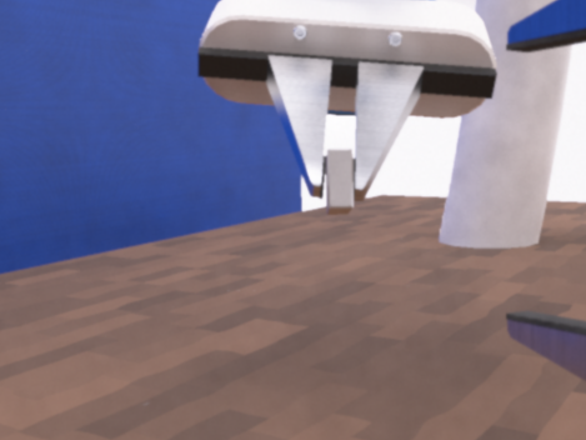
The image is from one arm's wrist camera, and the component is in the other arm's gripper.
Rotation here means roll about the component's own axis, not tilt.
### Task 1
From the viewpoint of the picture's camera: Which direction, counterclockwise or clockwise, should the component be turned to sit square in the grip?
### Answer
clockwise
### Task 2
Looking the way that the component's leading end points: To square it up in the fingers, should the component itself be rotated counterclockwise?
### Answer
yes
